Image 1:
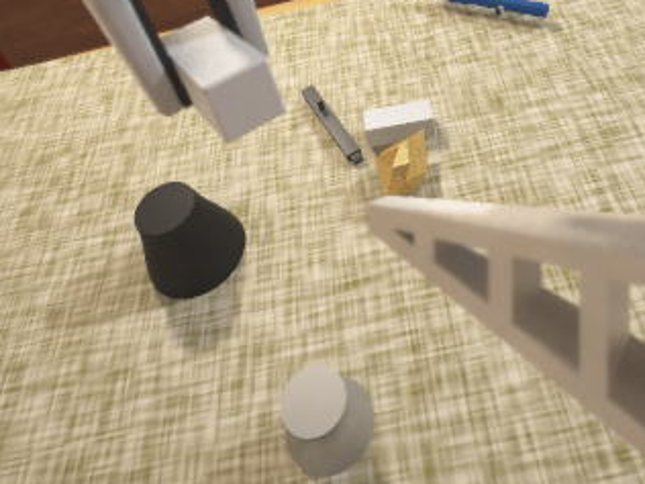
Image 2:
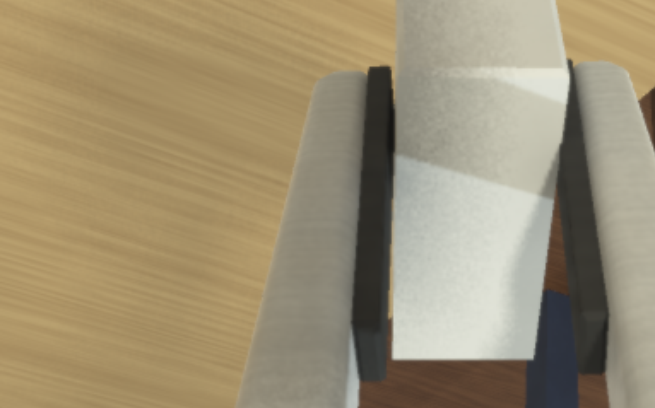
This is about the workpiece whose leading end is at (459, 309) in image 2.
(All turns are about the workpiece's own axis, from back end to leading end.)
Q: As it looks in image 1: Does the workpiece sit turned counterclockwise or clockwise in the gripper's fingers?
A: clockwise

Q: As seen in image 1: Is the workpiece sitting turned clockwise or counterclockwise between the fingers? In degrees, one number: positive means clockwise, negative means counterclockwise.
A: 2

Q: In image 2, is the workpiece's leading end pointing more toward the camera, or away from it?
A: away
